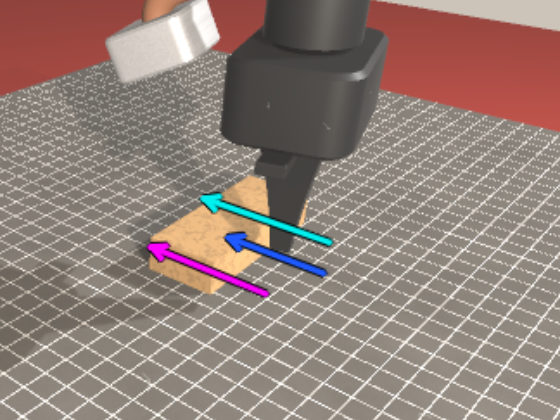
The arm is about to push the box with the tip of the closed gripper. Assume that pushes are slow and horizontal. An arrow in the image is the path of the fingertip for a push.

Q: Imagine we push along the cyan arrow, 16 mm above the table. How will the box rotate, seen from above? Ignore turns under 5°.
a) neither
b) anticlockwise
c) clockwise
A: b
